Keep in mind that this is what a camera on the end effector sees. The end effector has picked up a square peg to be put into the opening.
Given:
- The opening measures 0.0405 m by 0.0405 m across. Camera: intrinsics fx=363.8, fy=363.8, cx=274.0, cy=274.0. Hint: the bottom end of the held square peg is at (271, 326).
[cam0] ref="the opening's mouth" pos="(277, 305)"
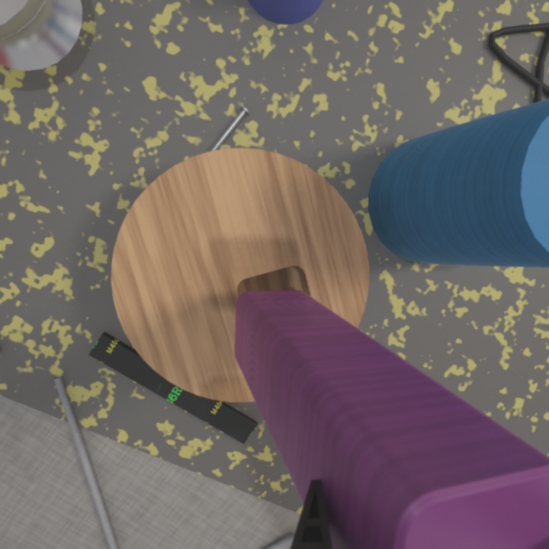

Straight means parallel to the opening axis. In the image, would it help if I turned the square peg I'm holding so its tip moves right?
Yes
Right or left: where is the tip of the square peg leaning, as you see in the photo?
left
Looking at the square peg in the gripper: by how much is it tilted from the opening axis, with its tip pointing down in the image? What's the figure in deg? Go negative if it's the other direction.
-4
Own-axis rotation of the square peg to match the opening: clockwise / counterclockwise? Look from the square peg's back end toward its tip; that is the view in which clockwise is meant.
Counterclockwise
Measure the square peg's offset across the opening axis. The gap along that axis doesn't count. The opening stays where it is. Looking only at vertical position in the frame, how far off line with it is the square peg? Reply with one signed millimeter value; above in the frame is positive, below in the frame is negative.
-7.9 mm
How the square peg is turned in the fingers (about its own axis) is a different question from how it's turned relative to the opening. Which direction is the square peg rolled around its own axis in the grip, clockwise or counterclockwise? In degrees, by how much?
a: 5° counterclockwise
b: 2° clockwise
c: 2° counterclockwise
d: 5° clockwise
d
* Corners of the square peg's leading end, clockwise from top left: (238, 293), (306, 291), (301, 356), (235, 361)
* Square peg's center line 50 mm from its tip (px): (306, 367)
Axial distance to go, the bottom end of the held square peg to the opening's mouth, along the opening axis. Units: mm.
Can't tell exactly from nearly end-on: about 9 to 31 mm. A side view would help.
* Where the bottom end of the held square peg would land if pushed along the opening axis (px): (269, 319)
